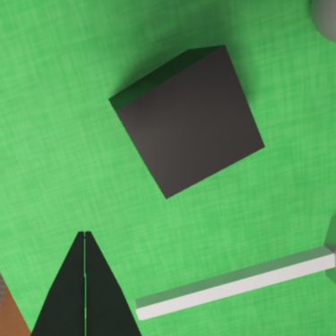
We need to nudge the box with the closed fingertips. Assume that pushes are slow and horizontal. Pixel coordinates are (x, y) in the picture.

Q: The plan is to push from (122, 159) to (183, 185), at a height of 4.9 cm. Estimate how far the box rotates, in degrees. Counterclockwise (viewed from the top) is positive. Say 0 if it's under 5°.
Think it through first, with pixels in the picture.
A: In the picture, it goes mostly right.
The center of mass is at (177, 120). Projected to the push's height, it's at (181, 122).
The push's line passes below the center of mass.
Pushing right, below the center of mass, turns it counterclockwise.
Answer: 24
